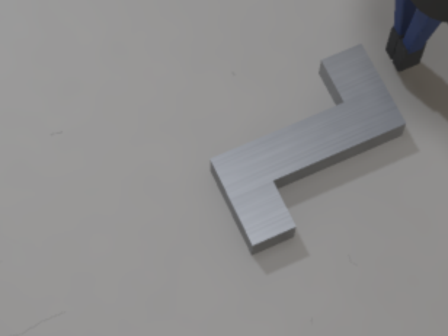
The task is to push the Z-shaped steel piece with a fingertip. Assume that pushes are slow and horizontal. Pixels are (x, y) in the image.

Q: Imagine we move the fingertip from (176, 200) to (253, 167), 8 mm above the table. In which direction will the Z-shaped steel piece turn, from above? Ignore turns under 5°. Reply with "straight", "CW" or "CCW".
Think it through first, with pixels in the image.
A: In the image, it goes mostly right.
The center of mass is at (307, 146).
The push's line passes through the center of mass.
Pushing right, through the center of mass, slides it with almost no turn.
Answer: straight
